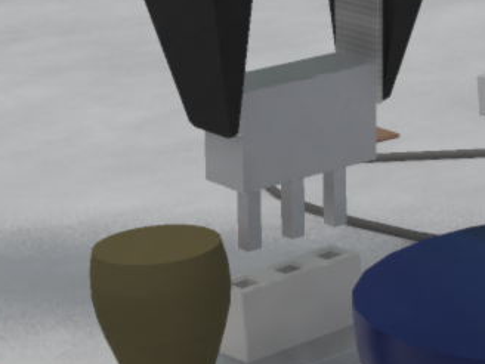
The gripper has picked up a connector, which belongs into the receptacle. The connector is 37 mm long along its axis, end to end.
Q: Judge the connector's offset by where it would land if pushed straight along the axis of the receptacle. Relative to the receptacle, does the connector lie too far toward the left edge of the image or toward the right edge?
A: It lies too far toward the right edge.
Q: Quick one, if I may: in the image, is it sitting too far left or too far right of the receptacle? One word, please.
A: right
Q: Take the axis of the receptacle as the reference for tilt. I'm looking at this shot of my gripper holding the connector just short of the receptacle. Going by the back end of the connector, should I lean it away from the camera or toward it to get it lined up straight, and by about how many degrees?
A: Away from the camera, 2°
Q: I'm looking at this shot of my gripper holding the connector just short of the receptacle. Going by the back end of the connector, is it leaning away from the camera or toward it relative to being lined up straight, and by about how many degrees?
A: Toward the camera, 2°
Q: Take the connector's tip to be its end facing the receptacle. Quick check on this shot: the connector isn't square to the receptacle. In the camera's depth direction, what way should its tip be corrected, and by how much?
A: Toward the camera, 2°
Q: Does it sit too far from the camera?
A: No.
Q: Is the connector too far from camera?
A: No
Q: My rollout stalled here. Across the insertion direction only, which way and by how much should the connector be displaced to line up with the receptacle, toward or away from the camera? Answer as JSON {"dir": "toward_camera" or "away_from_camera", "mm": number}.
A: {"dir": "away_from_camera", "mm": 2.7}
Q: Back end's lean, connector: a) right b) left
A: a
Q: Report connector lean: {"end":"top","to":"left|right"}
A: {"end":"top","to":"right"}
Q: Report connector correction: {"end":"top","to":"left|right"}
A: {"end":"top","to":"left"}
